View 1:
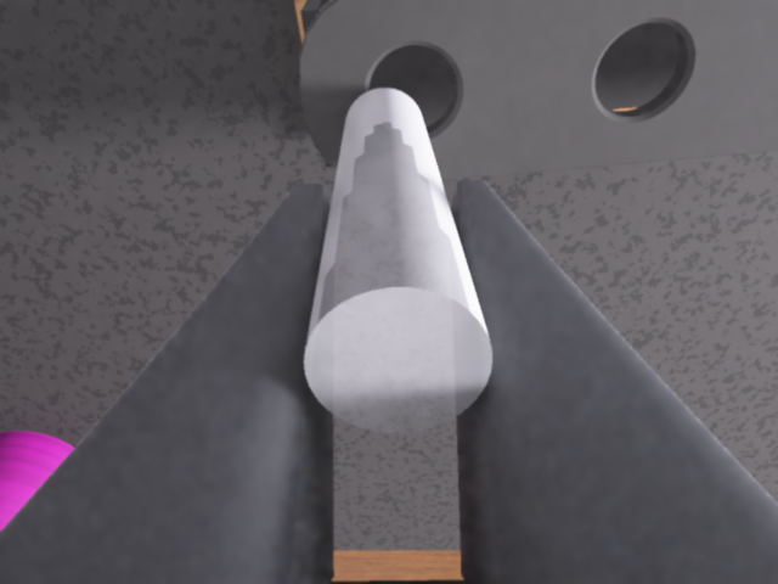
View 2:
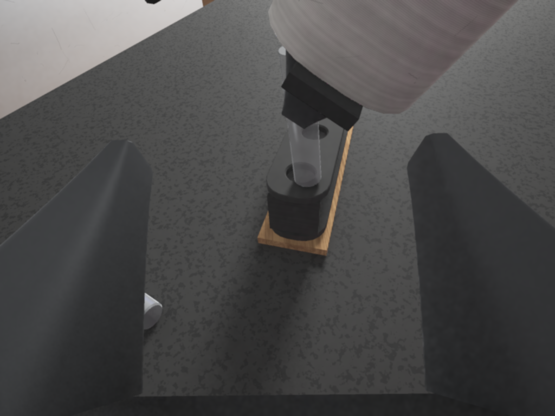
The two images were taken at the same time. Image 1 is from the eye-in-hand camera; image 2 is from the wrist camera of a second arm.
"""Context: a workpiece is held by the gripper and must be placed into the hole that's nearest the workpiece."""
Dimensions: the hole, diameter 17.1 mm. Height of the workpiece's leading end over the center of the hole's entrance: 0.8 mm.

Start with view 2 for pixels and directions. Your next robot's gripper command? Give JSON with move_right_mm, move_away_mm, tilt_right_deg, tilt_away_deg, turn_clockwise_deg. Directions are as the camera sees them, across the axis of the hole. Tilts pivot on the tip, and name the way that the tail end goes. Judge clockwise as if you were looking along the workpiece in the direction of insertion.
{"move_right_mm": -4.2, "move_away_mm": 7.1, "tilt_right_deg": 5, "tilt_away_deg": -1, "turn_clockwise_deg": 0}
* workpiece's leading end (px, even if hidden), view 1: (384, 127)
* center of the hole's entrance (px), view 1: (413, 94)
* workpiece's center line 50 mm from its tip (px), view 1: (391, 245)
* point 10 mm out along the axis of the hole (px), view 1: (417, 112)
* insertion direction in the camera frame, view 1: [-0.03, -0.61, 0.79]
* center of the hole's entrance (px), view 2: (300, 172)
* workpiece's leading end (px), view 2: (307, 179)
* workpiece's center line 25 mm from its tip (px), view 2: (304, 141)
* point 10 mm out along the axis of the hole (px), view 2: (300, 158)
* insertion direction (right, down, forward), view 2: [0.04, 0.70, 0.71]
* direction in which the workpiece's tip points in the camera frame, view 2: [0.13, 0.71, 0.69]
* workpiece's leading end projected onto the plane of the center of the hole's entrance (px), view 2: (307, 180)
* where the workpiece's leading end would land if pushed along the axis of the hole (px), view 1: (384, 126)
